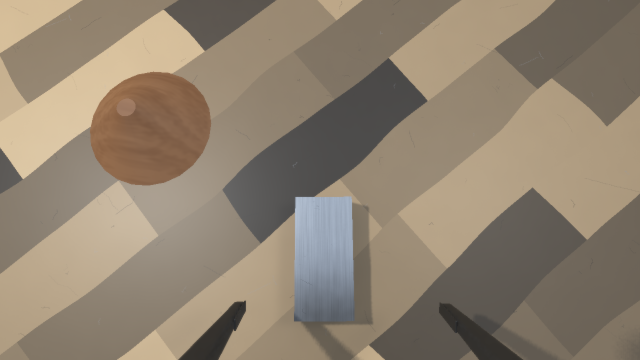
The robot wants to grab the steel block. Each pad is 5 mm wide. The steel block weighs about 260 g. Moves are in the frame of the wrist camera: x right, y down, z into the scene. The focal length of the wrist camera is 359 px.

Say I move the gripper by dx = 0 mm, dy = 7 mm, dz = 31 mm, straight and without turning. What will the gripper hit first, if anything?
Nothing

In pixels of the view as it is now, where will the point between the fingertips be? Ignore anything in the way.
[338, 298]

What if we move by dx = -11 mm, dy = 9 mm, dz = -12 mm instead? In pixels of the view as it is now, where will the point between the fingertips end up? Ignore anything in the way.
[316, 339]

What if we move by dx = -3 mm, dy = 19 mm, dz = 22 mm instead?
[332, 329]

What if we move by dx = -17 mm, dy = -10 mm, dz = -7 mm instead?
[303, 289]

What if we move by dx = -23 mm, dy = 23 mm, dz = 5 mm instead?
[290, 352]

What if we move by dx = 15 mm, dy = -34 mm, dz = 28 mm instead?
[368, 220]

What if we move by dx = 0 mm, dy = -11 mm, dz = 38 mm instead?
[338, 261]
